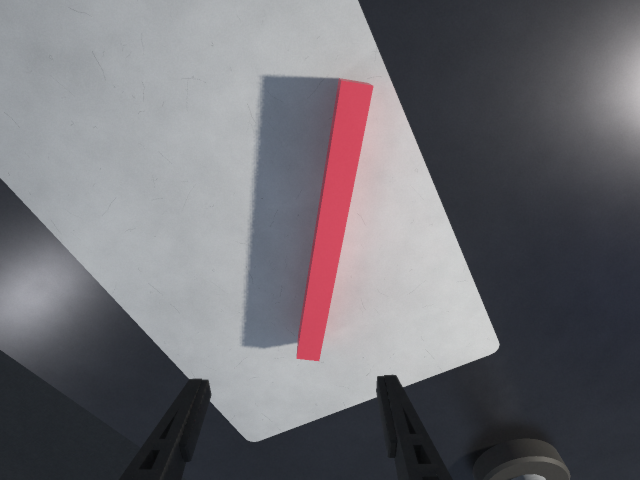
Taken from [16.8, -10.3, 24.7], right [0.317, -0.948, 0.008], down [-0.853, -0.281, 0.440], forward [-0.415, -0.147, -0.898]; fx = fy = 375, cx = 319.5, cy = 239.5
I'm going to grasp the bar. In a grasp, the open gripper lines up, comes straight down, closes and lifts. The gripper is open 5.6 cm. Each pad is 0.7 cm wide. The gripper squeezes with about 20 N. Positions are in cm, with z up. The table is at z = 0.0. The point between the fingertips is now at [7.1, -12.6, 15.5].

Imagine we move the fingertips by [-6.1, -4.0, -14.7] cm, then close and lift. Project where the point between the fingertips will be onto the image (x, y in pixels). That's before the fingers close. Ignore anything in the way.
[330, 301]

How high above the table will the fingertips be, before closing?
0.7 cm

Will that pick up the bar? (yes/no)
yes

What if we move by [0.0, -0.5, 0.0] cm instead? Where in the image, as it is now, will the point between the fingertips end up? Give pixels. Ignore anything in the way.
[306, 387]

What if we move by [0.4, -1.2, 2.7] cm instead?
[334, 460]
